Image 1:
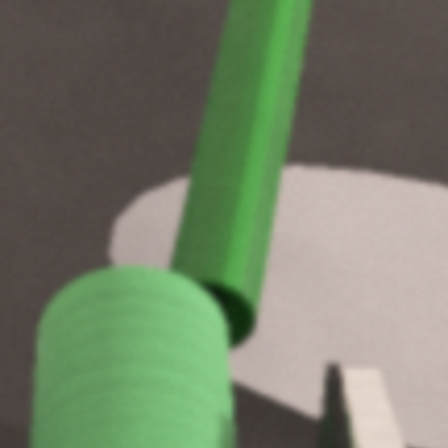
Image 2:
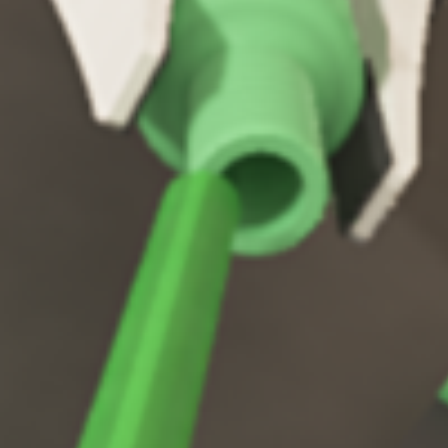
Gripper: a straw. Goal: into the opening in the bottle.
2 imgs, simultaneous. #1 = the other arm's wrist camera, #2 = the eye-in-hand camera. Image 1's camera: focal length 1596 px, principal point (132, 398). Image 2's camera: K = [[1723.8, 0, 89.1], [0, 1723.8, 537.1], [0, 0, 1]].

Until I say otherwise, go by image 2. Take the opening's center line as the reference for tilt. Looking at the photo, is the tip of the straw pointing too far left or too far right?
It's pointing too far right.
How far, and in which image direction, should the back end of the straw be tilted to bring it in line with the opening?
6° to the right
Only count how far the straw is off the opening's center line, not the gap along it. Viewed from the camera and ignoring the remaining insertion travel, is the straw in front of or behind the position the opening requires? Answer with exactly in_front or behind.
in_front
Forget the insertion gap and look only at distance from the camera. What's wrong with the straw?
Too close to the camera.
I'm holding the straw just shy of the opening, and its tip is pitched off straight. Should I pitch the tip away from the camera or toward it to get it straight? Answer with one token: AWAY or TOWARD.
TOWARD
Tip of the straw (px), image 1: (207, 317)
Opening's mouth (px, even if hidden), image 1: (132, 339)
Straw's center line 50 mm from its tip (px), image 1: (259, 61)
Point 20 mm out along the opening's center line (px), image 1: (132, 229)
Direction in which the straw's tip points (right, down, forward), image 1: [-0.17, 0.70, -0.69]
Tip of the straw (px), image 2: (201, 208)
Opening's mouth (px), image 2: (258, 195)
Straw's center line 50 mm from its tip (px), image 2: (161, 351)
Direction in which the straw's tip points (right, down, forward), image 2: [0.15, -0.49, 0.86]
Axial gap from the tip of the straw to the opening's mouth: 6.9 mm
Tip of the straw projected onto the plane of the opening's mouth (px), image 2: (200, 185)
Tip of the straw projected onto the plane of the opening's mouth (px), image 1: (210, 357)
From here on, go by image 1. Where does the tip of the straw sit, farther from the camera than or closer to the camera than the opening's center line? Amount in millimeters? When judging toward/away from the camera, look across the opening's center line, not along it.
Farther, 2.8 mm
